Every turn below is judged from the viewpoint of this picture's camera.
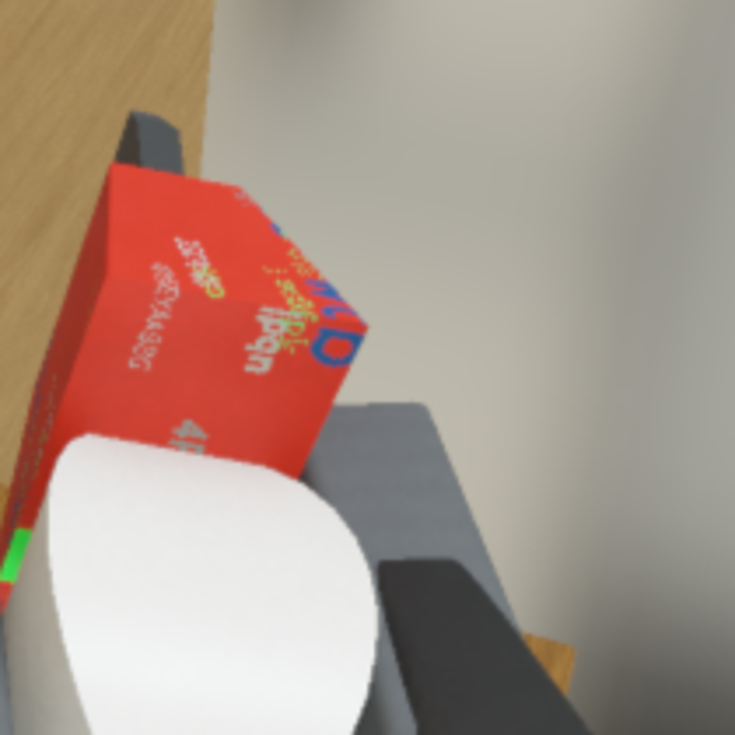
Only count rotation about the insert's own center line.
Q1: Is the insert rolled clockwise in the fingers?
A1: yes

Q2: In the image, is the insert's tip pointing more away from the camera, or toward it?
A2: away
